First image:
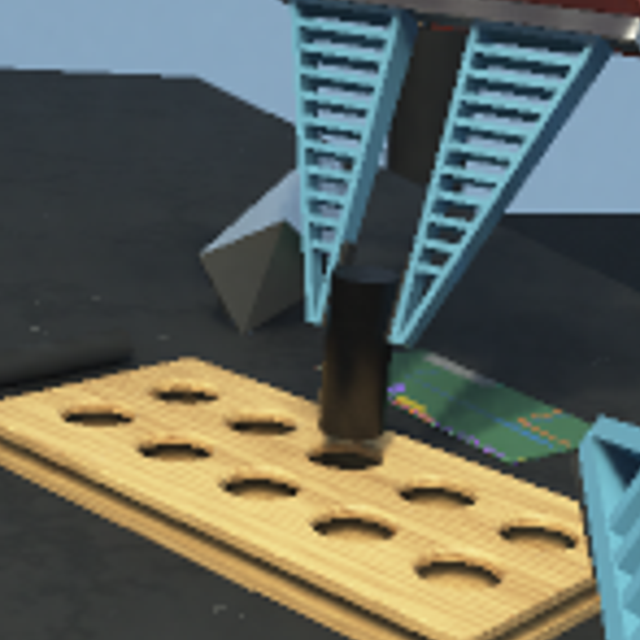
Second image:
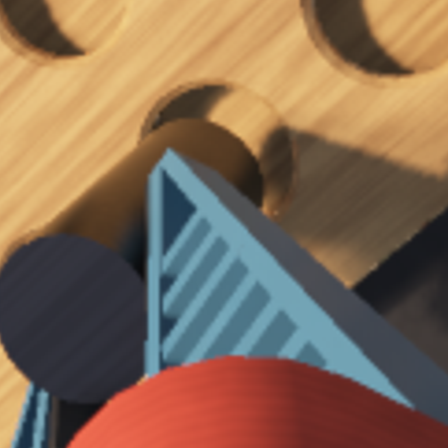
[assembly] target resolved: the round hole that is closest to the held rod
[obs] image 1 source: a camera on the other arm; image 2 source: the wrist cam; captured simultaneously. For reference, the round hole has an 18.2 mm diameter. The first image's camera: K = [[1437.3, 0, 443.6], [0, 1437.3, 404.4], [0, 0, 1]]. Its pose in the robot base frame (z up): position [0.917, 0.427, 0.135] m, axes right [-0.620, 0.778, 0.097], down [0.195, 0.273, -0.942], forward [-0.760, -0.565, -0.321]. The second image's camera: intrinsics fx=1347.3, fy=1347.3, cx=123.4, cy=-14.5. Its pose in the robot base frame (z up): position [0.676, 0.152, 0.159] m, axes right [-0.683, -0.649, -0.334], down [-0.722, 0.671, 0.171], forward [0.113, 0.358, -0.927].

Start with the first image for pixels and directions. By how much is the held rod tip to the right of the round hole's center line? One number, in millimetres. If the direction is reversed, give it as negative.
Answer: 0.8
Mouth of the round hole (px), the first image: (345, 454)
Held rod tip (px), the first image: (351, 429)
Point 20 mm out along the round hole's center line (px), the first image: (352, 375)
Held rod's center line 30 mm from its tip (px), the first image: (361, 308)
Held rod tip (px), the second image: (196, 185)
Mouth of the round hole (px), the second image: (216, 161)
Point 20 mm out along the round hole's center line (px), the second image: (165, 216)
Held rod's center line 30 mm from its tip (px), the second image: (105, 284)
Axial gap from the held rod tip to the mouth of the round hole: 6.8 mm
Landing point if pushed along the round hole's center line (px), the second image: (213, 167)
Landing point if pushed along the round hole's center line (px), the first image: (349, 455)
